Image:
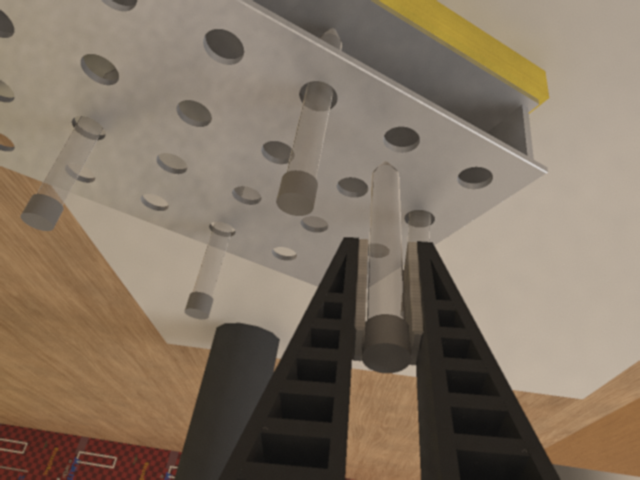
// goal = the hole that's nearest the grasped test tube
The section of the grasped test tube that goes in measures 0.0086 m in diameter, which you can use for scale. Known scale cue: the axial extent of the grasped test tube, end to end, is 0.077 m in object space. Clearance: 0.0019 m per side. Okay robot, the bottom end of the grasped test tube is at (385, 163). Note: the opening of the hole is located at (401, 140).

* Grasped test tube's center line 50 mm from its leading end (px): (385, 268)
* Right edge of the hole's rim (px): (419, 141)
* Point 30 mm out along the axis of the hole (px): (395, 211)
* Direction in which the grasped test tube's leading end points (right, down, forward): [0.09, -0.64, 0.76]
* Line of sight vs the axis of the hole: 45°
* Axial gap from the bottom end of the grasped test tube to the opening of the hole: 11.4 mm
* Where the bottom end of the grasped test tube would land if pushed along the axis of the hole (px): (387, 138)
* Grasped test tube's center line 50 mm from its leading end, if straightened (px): (371, 301)
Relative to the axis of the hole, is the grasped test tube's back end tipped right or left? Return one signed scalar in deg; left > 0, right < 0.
-3
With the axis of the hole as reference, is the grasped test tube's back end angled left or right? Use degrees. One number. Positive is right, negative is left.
+3
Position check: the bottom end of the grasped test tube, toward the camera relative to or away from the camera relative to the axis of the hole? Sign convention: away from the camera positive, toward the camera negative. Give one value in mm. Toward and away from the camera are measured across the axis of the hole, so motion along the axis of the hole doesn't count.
-0.3
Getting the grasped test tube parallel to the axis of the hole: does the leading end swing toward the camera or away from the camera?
Toward
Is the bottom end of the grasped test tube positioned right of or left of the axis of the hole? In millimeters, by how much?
Left, 4.6 mm
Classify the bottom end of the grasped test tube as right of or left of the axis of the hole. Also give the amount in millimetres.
Left, 4.6 mm
